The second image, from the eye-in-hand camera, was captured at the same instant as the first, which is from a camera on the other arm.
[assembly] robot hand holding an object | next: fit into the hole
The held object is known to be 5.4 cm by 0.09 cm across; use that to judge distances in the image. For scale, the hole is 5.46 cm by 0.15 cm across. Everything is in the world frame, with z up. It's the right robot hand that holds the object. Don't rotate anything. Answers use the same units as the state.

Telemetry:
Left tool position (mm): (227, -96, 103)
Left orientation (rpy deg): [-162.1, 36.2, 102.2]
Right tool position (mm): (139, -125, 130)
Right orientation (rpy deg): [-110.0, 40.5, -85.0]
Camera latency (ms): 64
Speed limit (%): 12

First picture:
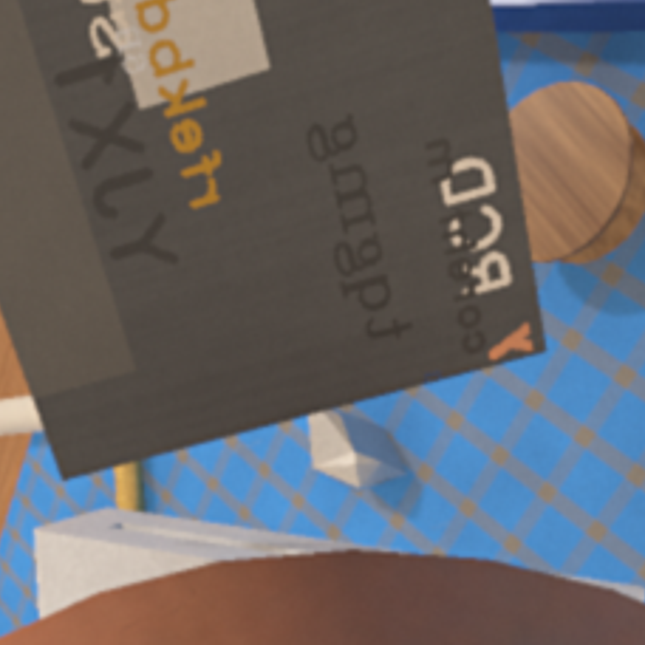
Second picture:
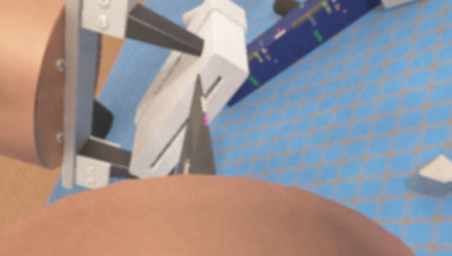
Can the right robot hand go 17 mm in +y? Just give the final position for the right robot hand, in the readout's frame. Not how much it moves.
(139, -108, 130)
